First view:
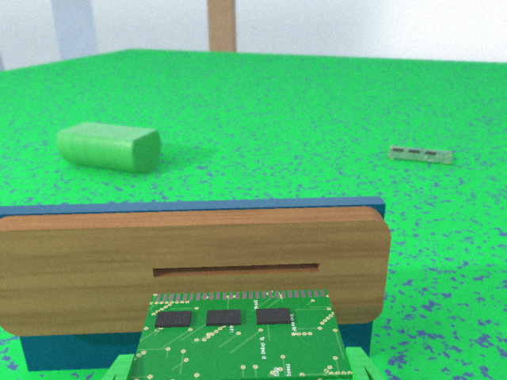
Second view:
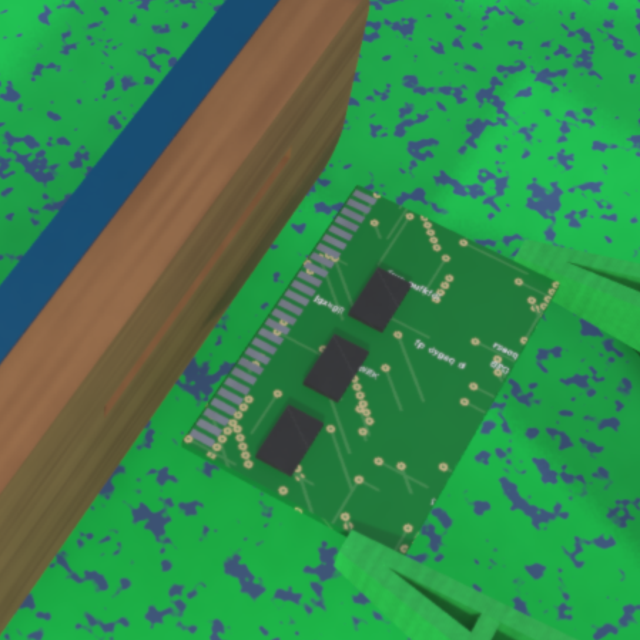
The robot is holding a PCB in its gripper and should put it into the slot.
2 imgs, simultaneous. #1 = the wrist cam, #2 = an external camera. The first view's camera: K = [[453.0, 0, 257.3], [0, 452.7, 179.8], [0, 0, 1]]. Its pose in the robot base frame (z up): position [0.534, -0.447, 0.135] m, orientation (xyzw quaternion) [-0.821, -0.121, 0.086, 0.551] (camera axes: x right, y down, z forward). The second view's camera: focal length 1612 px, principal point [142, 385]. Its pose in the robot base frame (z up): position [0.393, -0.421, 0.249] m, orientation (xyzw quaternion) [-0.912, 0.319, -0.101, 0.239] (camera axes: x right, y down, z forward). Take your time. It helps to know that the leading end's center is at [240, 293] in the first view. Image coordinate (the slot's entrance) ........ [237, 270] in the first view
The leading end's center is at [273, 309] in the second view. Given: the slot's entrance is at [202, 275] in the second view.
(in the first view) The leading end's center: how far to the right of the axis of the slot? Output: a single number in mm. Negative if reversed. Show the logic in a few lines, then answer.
Leading end at [240, 293], slot at [237, 270]
Gap along the axis ≈ 11.6 mm
Pushed straight in, it lands at [239, 272]
Its miss has a component of 2.8 px right
Scale that way ≈ 3.01 px/mm
Offset = 2.8 / 3.01 = 0.9 mm
Answer: 0.9

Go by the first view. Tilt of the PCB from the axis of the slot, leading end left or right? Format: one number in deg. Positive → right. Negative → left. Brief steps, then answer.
Leading end at [240, 293]
30 mm back along its center line: [241, 366]
If it were straight, that would be at [241, 366]
The difference has a component of 0.0 px left
At about 4.03 px/mm, that's 0.0 / 4.03 = 0.0 mm
Its rear end leans asin(0.0 / 30) = 0° that way
Answer: 0

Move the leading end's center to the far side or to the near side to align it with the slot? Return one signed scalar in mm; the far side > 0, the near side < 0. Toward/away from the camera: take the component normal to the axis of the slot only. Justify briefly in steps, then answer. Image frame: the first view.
The first view: leading end at [240, 293], slot at [237, 270]
The second view: leading end at [273, 309], slot at [202, 275]
Let g be the gap along the axis, d the offset away from the first view's camera, and s the offset to the right in the first view
s ≈ 0.9 mm
In the first view it looks 7.0 mm out along the axis: 0.55 g + 0.84 d = 7.0
In the second view it looks 11.6 mm out along the axis: 0.97 g + 0.2 d + 0.13 s = 11.6
Solving: g = 11.7 mm, d = 0.7 mm
Answer: -0.7

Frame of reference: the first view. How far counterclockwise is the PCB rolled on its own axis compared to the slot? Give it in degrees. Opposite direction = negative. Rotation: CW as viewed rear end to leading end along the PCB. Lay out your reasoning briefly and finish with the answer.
Across its leading end, its midline runs from [155, 295] to [323, 291]
Matched to the slot, that would run from [155, 296] to [324, 290]
So it's rolled about 1° clockwise
Answer: -1
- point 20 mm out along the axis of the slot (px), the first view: [237, 308]
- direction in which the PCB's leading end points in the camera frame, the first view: [-0.05, -0.38, 0.93]
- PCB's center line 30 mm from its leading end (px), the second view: [455, 403]
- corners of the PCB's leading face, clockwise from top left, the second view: [354, 187], [353, 193], [183, 443], [184, 437]
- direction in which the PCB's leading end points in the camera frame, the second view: [-0.86, -0.46, 0.23]
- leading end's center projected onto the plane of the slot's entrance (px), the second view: [205, 274]
